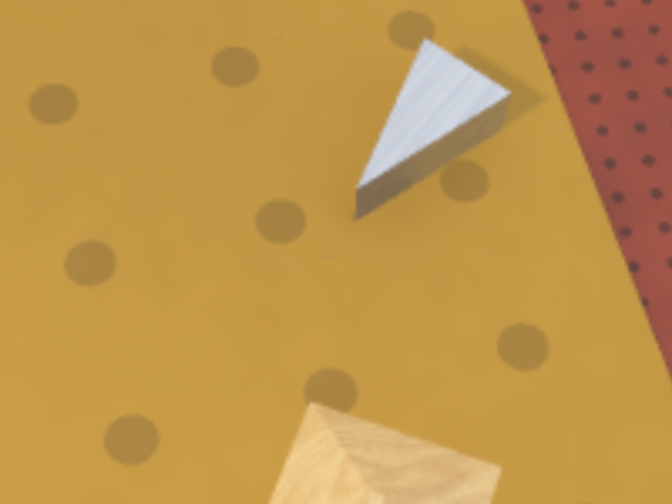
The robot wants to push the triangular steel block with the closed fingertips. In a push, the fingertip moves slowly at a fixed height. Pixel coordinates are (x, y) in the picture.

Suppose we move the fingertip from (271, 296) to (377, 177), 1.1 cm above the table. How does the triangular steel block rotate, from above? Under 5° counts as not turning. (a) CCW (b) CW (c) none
c
